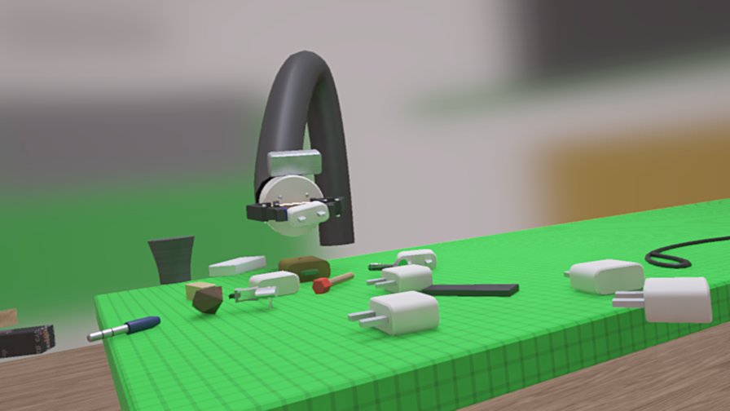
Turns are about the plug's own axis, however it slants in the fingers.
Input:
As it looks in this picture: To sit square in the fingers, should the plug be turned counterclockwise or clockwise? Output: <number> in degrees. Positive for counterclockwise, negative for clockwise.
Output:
-10
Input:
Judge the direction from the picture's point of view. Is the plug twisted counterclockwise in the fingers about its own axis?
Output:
Yes
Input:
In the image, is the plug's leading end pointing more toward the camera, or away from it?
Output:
Toward
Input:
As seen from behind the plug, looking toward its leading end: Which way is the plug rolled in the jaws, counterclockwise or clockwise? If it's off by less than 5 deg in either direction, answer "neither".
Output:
Clockwise
